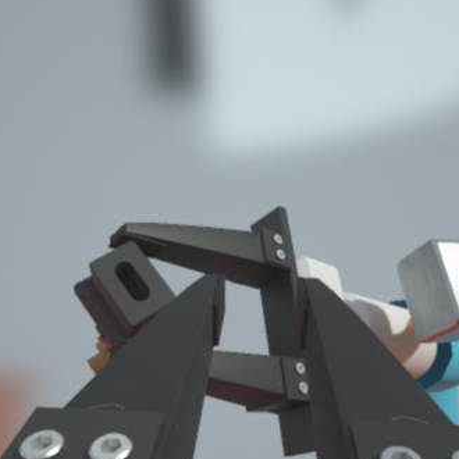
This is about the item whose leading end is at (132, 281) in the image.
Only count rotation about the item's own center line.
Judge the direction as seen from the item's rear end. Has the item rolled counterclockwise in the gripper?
no

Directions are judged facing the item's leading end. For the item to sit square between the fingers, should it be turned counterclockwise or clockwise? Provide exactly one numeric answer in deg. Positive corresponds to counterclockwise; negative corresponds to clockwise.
-31.0

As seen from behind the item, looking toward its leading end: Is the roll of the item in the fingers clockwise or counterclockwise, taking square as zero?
clockwise

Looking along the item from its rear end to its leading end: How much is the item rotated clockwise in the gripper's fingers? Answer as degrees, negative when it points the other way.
31.0
